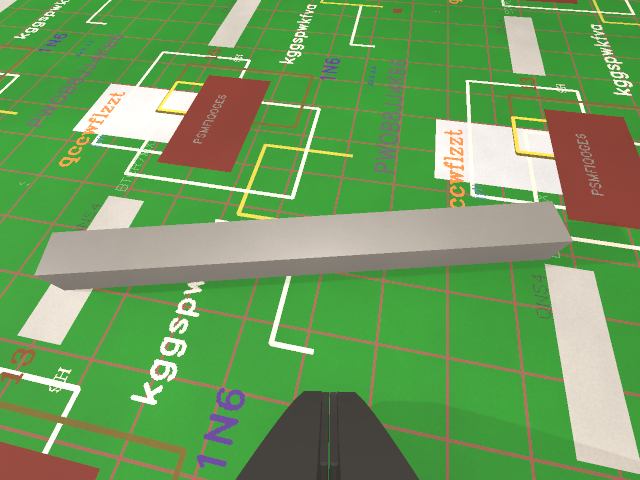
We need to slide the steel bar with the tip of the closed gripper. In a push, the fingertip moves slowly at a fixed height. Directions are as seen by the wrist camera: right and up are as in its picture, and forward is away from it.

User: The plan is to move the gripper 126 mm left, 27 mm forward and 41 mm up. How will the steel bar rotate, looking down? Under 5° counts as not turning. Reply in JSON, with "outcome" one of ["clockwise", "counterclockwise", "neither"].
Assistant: {"outcome": "neither"}

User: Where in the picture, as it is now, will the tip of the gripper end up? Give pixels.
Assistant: (2, 259)

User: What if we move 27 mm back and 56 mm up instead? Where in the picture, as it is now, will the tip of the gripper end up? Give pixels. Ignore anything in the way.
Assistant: (333, 207)

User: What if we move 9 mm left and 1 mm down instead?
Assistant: (298, 404)
